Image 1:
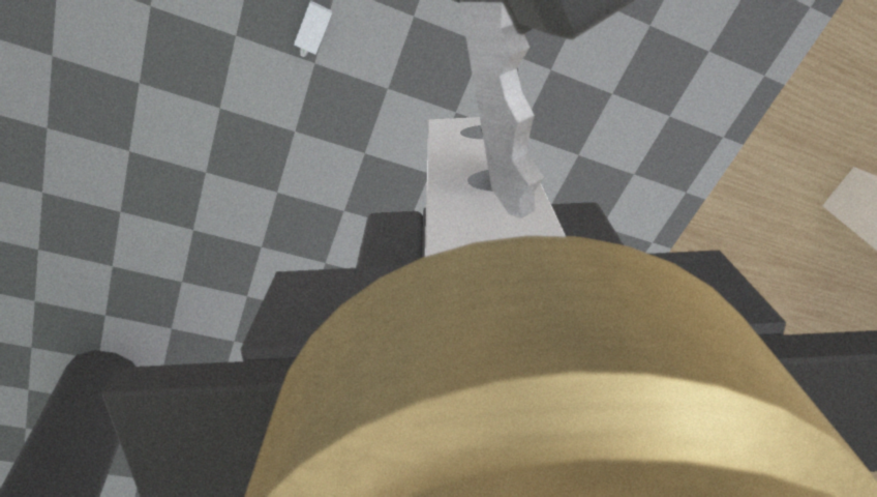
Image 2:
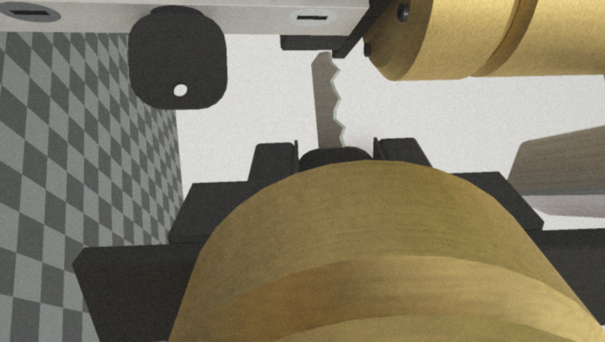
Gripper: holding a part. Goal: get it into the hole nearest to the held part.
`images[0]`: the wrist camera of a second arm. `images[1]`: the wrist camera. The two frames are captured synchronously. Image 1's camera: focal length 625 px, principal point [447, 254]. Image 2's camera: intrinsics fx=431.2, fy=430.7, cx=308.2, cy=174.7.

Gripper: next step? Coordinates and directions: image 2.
Tilt the part's rear end 3 deg left and 9 deg toward the camera, pivoting on its tip. Twist it 34 deg clockwise, as seen from its rear end. Shift the part 3.4 mm left and 2.1 mm toward the camera. Then push it straight in.
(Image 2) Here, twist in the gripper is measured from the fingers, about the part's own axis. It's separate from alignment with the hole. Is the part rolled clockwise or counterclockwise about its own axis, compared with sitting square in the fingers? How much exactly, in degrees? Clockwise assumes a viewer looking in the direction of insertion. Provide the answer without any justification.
Counterclockwise, 25 deg
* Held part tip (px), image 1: [521, 212]
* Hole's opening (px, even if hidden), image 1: [527, 262]
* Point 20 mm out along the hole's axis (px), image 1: [529, 133]
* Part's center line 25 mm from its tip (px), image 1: [495, 30]
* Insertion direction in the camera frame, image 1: [0.04, 0.90, 0.44]
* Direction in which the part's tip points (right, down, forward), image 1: [0.19, 0.85, 0.50]
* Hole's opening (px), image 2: [312, 17]
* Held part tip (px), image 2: [325, 52]
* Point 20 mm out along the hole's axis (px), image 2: [314, 85]
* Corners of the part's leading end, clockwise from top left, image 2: [319, 52], [327, 51], [330, 51], [322, 53]
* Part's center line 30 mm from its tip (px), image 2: [333, 151]
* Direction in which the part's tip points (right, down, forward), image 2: [-0.09, -0.98, -0.15]
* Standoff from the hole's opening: 9.8 mm
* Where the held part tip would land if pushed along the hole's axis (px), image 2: [323, 19]
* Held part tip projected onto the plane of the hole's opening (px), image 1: [521, 273]
